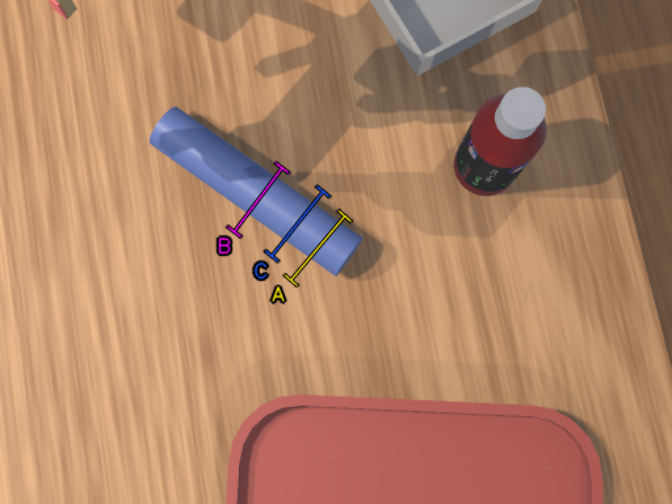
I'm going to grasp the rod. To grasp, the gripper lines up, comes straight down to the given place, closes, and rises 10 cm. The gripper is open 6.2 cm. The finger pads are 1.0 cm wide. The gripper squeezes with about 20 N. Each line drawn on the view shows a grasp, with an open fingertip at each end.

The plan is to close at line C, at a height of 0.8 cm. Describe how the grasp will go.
It's held firmly, and lifts cleanly.
